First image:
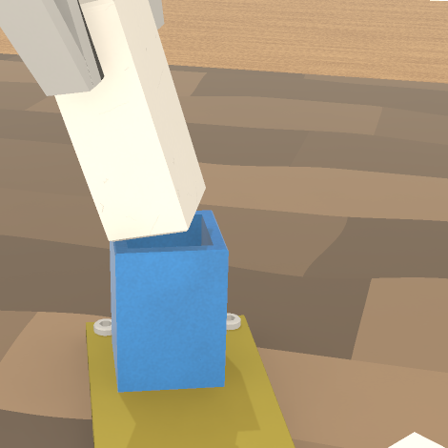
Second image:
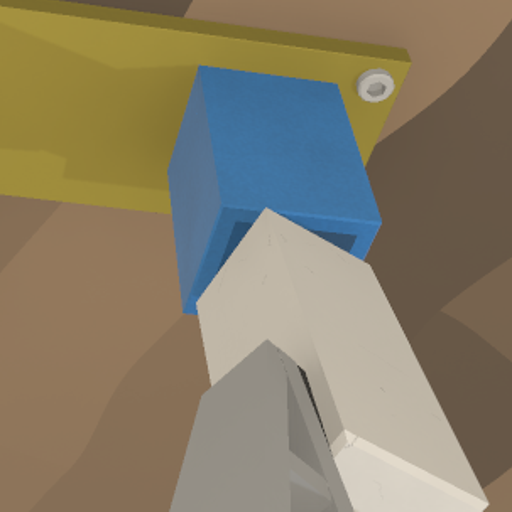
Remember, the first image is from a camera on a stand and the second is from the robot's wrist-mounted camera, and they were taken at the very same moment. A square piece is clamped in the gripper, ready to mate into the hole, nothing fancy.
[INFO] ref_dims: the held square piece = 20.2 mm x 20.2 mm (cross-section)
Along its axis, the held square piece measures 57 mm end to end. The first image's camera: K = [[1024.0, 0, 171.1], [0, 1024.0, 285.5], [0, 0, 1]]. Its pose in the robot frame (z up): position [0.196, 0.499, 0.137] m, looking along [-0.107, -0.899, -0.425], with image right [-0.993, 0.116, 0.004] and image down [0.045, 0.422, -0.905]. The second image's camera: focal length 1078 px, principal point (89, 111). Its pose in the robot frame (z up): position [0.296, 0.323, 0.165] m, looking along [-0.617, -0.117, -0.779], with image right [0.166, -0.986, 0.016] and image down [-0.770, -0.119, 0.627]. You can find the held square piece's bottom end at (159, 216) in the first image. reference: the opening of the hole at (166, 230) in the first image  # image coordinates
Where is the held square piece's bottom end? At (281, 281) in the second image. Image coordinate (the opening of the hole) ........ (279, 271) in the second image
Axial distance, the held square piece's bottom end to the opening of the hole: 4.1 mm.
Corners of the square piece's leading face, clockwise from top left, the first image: (134, 203), (203, 192), (186, 231), (113, 241)
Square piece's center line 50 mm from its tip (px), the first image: (92, 20)
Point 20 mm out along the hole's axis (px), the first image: (166, 152)
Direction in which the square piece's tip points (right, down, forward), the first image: [0.28, 0.82, 0.49]
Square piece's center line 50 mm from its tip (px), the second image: (352, 494)
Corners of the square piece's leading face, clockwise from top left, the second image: (266, 211), (361, 263), (295, 347), (202, 298)
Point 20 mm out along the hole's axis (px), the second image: (299, 368)
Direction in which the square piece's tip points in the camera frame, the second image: [0.00, -0.36, 0.93]
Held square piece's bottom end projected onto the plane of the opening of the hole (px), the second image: (277, 263)
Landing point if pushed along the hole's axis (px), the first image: (159, 232)

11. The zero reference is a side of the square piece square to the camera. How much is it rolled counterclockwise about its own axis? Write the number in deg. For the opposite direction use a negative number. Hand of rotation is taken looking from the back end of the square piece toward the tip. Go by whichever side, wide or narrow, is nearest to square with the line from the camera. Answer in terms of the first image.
-23

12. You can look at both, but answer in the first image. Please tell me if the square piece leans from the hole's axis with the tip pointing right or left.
Right

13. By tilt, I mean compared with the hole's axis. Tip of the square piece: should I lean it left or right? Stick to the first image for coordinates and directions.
Left.

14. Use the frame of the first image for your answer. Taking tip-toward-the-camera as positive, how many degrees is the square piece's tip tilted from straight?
-6 degrees

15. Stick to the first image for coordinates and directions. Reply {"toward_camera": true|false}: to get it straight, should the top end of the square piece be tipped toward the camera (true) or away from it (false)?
{"toward_camera": false}

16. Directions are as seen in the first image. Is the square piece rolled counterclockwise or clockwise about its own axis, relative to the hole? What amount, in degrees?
Clockwise, 21°

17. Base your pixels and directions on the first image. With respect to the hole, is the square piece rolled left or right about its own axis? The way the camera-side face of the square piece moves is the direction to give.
Left

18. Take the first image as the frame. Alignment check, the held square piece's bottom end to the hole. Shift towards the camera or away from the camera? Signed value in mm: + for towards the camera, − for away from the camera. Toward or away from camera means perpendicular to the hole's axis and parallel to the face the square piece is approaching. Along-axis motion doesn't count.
-1.0

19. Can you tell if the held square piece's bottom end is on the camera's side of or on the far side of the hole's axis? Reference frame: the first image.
Camera's side

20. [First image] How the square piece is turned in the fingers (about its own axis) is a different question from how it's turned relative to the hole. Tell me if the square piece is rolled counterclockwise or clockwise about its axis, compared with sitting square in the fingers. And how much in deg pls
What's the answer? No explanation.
Counterclockwise, 12°

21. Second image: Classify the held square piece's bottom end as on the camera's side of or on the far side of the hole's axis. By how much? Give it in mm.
Camera's side, 2.0 mm

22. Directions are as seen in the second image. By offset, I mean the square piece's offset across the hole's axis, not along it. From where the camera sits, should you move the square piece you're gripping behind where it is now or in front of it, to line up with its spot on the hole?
Behind
